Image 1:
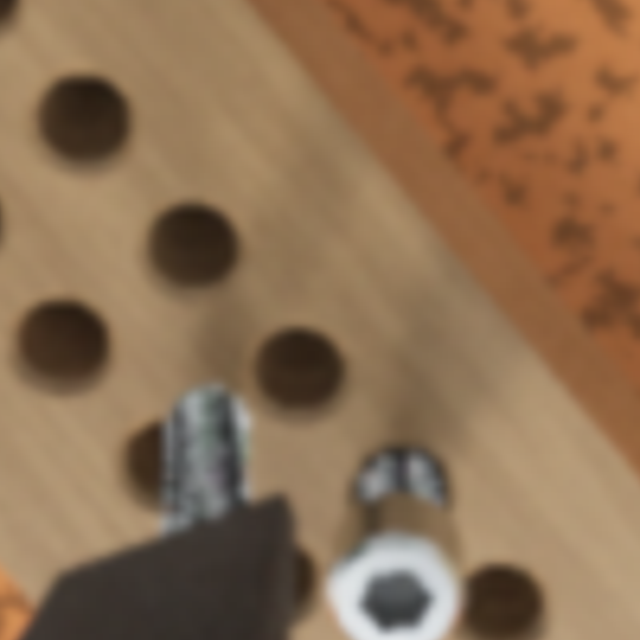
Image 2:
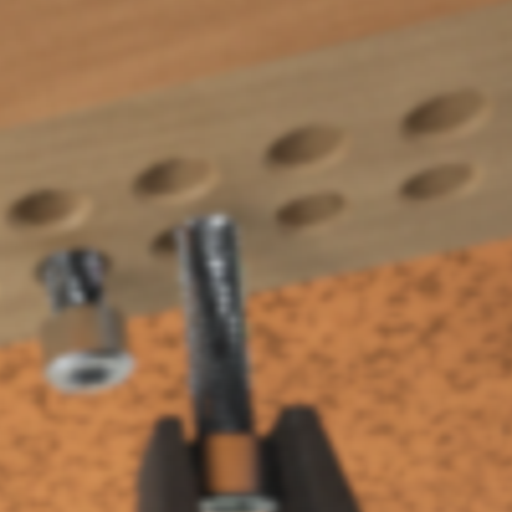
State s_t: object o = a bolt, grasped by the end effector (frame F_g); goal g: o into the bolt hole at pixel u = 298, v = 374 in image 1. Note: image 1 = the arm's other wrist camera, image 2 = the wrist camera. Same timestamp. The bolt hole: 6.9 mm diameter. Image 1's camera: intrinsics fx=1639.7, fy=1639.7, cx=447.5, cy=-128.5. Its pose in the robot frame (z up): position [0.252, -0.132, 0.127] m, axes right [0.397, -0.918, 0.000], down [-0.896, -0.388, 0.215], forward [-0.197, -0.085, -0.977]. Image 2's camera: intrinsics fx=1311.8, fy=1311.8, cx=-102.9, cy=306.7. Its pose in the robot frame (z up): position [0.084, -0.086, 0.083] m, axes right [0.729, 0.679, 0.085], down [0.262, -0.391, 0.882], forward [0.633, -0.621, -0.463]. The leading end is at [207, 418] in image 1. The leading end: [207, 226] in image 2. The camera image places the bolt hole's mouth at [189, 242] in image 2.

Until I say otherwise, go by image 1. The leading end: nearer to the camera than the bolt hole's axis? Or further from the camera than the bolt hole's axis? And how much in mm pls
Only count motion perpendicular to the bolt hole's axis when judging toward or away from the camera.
further, 3.7 mm
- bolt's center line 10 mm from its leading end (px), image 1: [206, 505]
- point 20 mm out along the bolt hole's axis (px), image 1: [269, 539]
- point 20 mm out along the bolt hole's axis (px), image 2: [228, 420]
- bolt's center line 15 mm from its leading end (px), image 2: [219, 371]
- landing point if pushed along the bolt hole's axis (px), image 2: [202, 207]
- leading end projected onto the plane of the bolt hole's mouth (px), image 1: [212, 402]
